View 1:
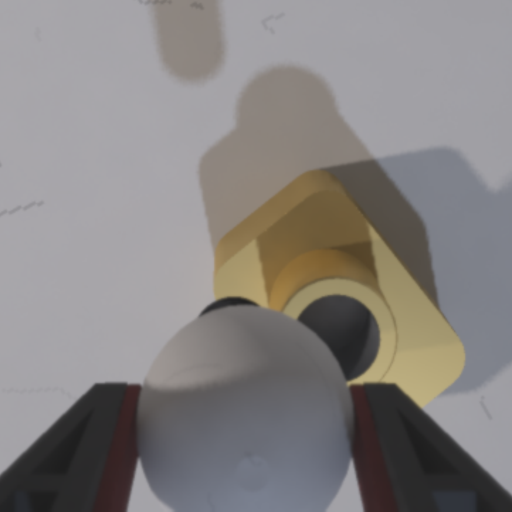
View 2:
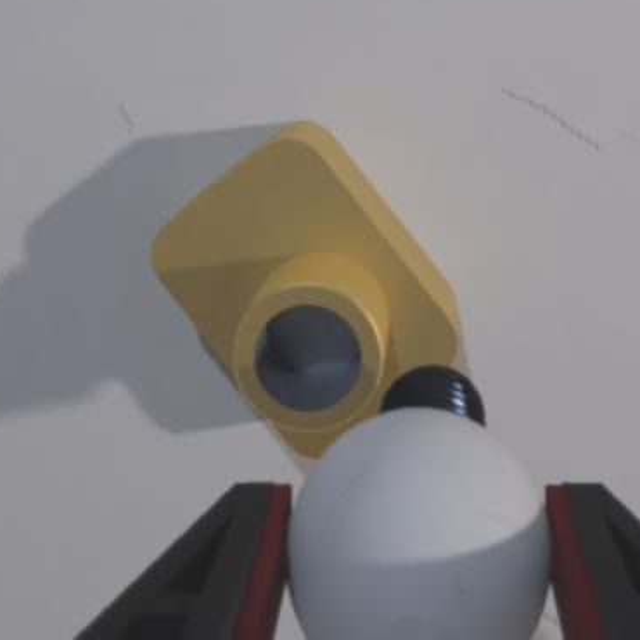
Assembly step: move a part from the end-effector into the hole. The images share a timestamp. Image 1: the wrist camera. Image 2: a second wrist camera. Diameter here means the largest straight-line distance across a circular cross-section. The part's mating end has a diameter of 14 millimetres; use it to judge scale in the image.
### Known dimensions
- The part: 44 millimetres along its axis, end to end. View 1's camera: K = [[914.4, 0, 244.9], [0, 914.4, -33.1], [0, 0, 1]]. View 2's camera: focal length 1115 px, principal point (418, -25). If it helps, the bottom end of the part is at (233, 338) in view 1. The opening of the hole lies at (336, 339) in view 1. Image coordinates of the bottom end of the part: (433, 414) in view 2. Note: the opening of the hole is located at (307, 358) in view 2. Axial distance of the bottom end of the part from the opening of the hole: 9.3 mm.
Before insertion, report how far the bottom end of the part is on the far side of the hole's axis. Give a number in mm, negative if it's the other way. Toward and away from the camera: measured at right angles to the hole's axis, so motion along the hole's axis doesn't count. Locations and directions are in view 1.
-6.7

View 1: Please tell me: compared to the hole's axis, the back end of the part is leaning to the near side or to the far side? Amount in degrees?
Near side, 2 degrees

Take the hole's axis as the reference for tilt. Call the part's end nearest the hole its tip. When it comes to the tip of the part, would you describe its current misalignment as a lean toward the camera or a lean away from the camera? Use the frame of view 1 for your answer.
Away

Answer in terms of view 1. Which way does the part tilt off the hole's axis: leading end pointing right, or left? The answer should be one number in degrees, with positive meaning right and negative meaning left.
-3

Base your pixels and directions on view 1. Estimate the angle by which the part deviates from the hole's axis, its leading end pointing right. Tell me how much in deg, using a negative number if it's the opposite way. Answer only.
-3

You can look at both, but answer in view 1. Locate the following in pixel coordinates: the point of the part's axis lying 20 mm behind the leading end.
(240, 388)

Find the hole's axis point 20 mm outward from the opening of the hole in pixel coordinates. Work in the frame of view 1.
(352, 391)

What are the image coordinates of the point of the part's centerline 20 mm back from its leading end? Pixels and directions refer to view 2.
(424, 495)

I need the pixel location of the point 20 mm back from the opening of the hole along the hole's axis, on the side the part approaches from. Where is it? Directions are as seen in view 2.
(287, 418)

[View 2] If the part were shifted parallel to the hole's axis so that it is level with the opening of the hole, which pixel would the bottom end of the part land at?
(433, 386)

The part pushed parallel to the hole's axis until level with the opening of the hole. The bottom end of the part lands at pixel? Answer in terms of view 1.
(232, 317)

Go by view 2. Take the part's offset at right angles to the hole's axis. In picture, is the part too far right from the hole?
Yes

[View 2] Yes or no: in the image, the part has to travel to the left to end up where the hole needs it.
Yes
